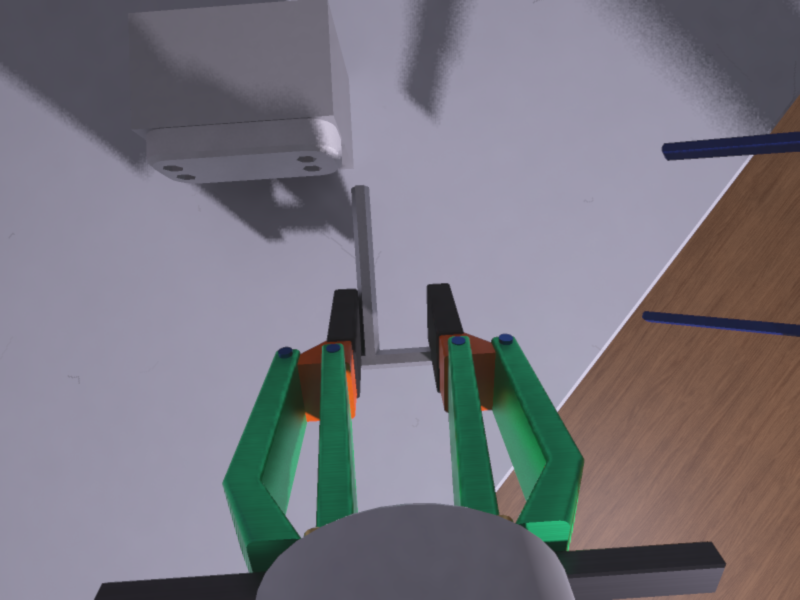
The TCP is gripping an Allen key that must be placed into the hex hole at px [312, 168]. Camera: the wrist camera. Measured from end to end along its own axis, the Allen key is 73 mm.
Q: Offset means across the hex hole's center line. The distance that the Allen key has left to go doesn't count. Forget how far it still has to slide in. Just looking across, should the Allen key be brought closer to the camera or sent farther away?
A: farther away

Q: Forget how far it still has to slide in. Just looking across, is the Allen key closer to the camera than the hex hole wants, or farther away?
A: closer

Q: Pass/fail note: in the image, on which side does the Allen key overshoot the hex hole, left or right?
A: Right

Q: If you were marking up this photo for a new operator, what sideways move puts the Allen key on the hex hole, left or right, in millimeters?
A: Left, 18.9 mm
